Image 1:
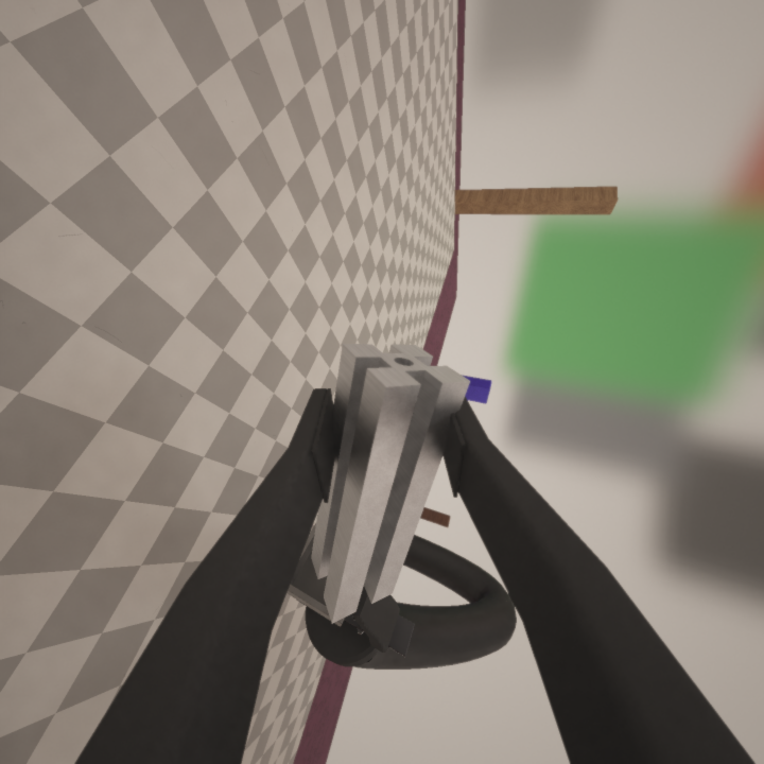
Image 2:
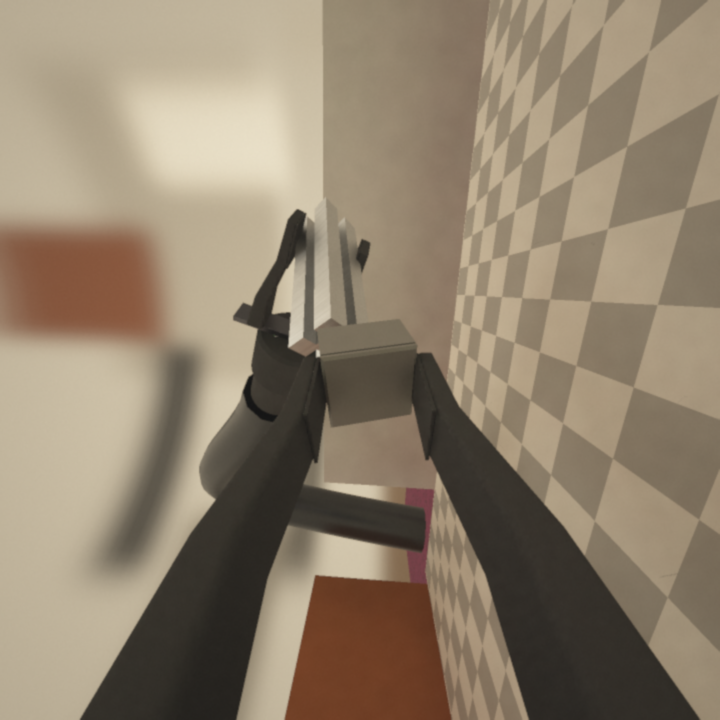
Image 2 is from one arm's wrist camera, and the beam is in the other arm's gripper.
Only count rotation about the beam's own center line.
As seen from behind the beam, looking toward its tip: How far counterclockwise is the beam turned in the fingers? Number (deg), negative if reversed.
+28
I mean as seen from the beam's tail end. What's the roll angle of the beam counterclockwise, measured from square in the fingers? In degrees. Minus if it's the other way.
+28
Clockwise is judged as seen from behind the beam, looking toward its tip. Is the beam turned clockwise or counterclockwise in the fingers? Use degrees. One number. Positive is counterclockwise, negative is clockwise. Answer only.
+28
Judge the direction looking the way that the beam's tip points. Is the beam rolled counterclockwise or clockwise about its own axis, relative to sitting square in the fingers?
counterclockwise
